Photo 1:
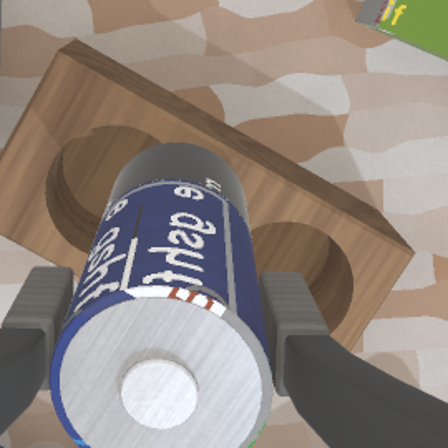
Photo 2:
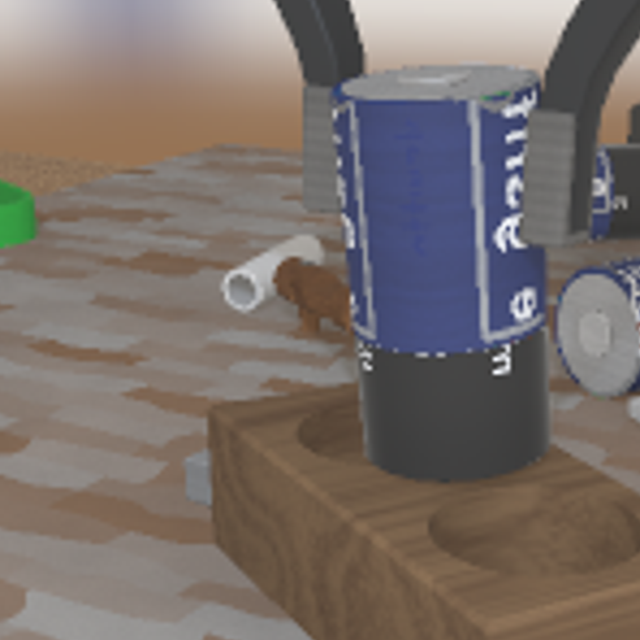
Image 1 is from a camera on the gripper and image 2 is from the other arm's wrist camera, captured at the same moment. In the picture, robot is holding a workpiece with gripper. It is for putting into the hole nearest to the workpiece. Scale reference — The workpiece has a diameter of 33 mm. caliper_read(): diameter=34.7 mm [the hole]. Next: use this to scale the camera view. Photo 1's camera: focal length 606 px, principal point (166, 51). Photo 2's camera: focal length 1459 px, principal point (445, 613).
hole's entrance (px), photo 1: (115, 193)
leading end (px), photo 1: (178, 205)
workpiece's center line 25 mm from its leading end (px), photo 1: (172, 259)
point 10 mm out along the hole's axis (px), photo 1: (111, 209)
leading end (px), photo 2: (458, 444)
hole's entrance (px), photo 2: (391, 431)
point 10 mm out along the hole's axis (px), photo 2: (391, 378)
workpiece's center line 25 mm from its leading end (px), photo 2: (449, 306)
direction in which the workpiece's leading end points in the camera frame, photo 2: [0.06, 0.87, 0.49]
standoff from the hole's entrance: 1.4 mm
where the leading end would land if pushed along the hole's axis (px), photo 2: (457, 452)
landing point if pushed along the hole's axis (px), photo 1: (178, 203)
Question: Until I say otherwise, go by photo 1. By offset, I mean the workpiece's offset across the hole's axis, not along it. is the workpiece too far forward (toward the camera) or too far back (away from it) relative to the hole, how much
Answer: too far back, 0.7 mm
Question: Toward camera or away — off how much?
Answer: 0.7 mm away from the camera.
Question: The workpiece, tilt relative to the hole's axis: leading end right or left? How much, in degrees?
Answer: 3 deg right
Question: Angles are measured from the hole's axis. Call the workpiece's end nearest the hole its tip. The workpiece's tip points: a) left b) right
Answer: b
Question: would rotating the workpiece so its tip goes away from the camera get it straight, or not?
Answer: yes
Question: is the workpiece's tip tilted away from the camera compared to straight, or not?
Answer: no
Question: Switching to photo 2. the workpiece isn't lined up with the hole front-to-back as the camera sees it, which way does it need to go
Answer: back, away from the camera
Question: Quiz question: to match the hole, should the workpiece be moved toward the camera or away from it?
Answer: Away from it
